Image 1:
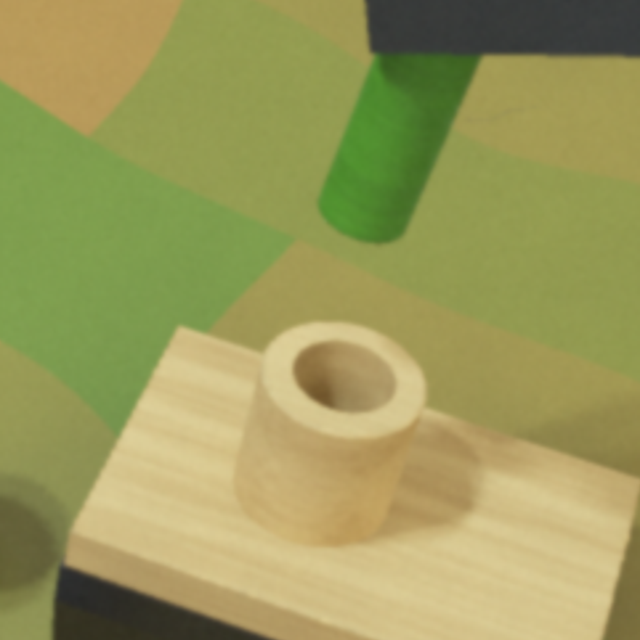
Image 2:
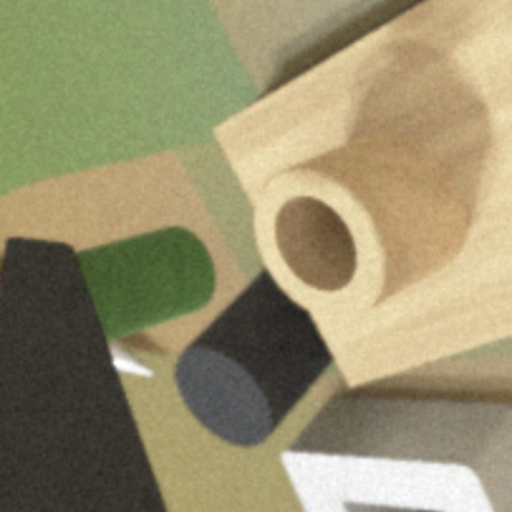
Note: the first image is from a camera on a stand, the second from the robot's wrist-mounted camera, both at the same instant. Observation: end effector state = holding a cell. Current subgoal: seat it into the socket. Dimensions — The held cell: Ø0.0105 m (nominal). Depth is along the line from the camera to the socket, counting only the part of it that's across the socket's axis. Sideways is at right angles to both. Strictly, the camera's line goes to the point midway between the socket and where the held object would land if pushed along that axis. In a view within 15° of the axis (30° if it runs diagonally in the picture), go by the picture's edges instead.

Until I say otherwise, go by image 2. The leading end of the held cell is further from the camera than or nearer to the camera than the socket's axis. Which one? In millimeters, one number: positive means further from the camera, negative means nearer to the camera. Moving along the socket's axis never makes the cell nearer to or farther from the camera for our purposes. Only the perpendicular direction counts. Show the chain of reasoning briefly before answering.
Image 2: tip at (183, 268), socket at (314, 243)
Image 1: tip at (361, 217), socket at (344, 376)
Let g be the gap along the axis, d the offset away from image 2's camera, and s the offset downward in image 2
s ≈ -4.0 mm
In image 2 it looks 15.7 mm out along the axis: 0.66 g + 0.75 d + 0.01 s = 15.7
In image 1 it looks -3.3 mm across the axis (right is positive): -1.0 d - 0.08 s = -3.3
Solving: g = 19.7 mm, d = 3.6 mm
Answer: 3.6
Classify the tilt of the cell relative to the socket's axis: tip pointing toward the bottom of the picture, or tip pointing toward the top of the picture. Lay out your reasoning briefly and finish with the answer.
Tip at (183, 268)
10 mm back along its center line: (130, 284)
If it were straight, that would be at (128, 293)
The difference has a component of 7.1 px toward the top of the picture
At about 8.86 px/mm, that's 7.1 / 8.86 = 0.8 mm
Its back end leans asin(0.8 / 10) = 5° that way, so its tip points toward the bottom of the picture
Answer: Down
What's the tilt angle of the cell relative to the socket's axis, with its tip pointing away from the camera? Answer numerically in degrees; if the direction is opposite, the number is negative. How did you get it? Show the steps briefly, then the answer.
Tip at (183, 268)
10 mm back along its center line: (130, 284)
If it were straight, that would be at (128, 293)
The difference has a component of 5.1 px nearer to the camera
At about 5.37 px/mm, that's 5.1 / 5.37 = 0.9 mm
Its back end leans asin(0.9 / 10) = 5° that way, so its tip points further from the camera
Answer: 5
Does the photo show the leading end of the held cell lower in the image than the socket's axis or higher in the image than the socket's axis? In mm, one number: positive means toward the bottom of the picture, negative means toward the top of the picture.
-4.0
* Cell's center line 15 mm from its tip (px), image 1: (407, 104)
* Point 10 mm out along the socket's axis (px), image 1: (363, 312)
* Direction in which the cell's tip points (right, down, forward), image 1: [-0.21, 0.66, 0.72]
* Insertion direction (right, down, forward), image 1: [-0.10, 0.64, 0.76]
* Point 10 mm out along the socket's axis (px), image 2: (266, 266)
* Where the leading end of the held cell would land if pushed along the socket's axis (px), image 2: (280, 223)
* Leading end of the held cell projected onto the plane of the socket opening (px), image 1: (324, 346)
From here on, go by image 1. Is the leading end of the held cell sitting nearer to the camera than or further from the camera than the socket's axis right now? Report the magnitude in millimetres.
4.3 mm further
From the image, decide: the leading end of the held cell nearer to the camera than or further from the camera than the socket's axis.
Further
